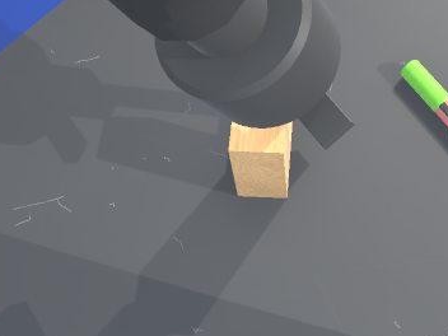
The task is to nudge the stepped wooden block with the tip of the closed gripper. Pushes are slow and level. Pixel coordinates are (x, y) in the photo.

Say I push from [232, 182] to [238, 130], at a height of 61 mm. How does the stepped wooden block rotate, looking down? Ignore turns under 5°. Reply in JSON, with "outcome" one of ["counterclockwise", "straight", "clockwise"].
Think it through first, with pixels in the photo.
In the photo, it goes mostly up.
The center of mass is at [263, 145]. Projected to the push's height, it's at [260, 122].
The push's line passes left of the center of mass.
Pushing up, left of the center of mass, turns it clockwise.
Answer: {"outcome": "clockwise"}
